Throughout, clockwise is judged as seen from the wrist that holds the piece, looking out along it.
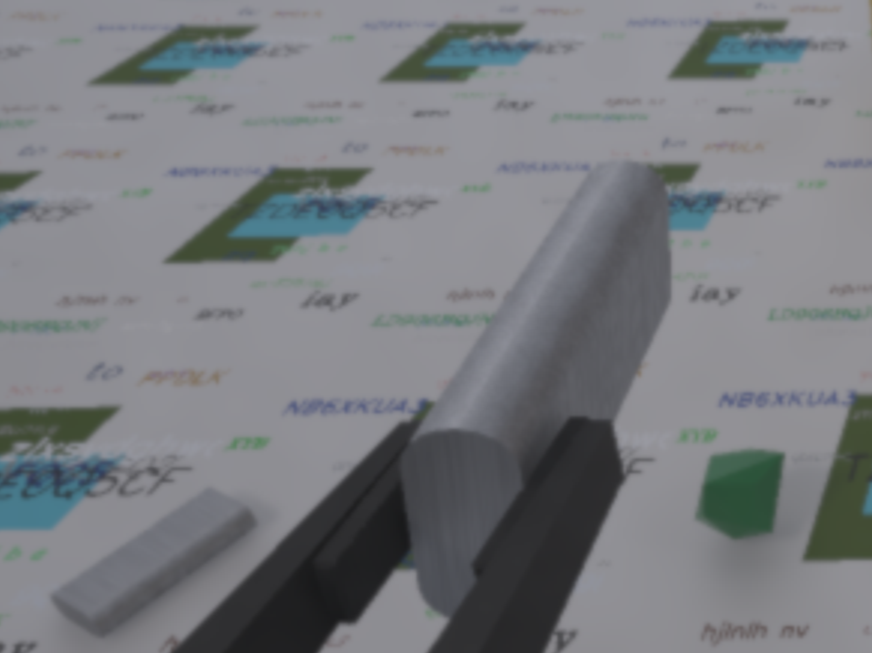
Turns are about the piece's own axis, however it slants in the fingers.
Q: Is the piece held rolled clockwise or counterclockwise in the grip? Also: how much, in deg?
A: clockwise, 8.4°
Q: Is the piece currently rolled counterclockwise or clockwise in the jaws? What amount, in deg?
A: clockwise, 8.4°
